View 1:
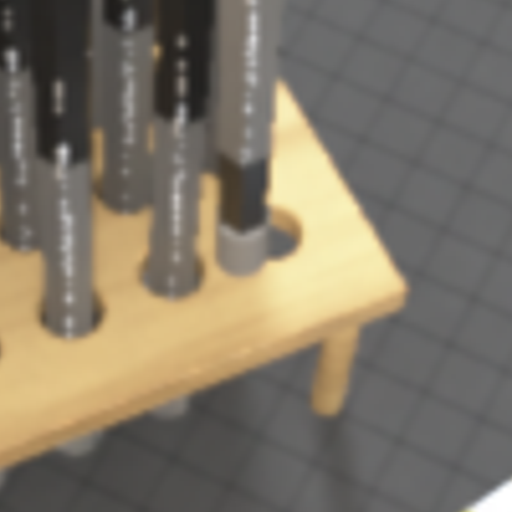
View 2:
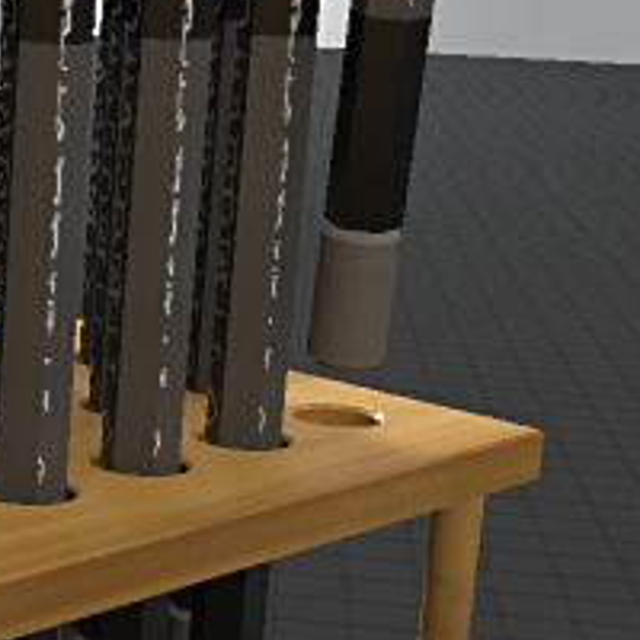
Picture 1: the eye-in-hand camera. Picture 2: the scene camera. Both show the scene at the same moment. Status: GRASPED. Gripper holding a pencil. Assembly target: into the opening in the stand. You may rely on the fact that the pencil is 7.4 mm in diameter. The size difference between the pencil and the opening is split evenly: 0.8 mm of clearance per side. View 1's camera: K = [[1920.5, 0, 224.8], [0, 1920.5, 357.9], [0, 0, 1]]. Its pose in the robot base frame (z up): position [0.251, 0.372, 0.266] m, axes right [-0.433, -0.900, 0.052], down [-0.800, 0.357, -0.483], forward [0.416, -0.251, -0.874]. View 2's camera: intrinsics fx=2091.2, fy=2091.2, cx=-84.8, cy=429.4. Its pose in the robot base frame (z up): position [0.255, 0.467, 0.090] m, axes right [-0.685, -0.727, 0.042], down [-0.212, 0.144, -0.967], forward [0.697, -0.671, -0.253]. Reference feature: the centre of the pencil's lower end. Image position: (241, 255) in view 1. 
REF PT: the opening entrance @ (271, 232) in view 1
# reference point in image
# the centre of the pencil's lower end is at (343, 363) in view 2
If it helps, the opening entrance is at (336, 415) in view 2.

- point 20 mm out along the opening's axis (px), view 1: (282, 150)
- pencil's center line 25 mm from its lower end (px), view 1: (244, 172)
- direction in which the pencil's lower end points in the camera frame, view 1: [-0.01, 0.36, 0.93]
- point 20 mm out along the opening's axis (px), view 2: (354, 220)
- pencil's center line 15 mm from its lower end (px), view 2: (363, 214)
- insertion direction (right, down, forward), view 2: [-0.04, 0.97, 0.25]
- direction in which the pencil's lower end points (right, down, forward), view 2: [-0.04, 0.92, 0.39]
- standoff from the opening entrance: 8 mm
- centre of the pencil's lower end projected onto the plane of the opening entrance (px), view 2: (336, 439)
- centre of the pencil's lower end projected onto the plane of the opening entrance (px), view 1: (237, 284)
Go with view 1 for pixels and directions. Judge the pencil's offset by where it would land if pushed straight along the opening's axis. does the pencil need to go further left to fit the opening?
no
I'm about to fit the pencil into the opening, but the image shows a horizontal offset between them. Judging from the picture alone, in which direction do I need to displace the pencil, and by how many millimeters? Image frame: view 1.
Right, 4 mm.
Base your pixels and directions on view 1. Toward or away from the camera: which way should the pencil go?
Away from the camera
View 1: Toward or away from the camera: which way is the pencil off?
Toward the camera
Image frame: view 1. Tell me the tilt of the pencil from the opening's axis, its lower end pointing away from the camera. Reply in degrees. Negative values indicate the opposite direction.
+8
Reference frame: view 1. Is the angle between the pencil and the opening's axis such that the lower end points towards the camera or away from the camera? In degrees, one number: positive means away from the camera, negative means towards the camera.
+8
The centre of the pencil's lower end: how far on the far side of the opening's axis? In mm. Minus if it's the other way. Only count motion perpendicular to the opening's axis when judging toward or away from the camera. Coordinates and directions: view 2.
-10
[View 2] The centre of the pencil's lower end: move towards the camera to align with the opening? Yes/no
no
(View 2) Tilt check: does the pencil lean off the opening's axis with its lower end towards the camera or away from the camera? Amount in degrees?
8° away
